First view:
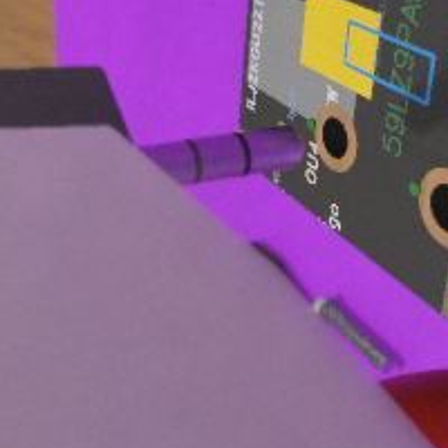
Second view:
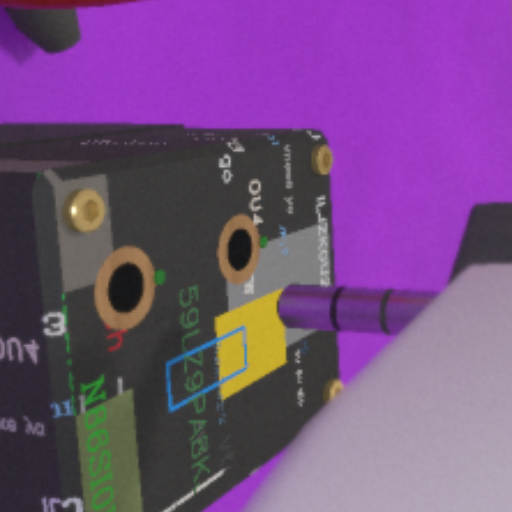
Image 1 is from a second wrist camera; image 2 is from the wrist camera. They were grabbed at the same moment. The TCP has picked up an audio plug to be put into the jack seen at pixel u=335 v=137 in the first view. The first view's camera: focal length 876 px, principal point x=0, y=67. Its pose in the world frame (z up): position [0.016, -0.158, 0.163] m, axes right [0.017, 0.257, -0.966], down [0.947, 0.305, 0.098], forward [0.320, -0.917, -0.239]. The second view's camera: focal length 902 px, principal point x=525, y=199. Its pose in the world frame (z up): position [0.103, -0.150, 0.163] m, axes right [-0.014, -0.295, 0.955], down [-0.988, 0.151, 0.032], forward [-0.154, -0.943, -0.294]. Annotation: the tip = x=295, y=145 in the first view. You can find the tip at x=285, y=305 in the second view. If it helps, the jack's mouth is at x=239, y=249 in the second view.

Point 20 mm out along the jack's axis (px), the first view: x=223, y=152
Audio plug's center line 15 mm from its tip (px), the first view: x=201, y=160
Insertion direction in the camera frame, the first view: [0.97, -0.10, 0.24]
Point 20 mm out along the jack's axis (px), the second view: x=352, y=255
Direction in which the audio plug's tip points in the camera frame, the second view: [-0.95, -0.02, 0.30]
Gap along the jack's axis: 14.9 mm
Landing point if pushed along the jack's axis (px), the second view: x=197, y=298
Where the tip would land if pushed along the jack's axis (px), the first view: x=383, y=133
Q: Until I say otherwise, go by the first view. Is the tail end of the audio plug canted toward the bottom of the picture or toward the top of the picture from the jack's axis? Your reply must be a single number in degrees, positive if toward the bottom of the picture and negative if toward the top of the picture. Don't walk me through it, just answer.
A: 1
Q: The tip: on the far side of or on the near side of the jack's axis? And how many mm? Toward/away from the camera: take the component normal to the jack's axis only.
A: 12.3 mm to the near side
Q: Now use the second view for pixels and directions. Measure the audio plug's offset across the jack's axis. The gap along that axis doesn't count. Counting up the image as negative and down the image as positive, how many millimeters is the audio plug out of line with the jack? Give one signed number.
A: +8.0 mm
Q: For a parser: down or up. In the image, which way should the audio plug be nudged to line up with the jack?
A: up
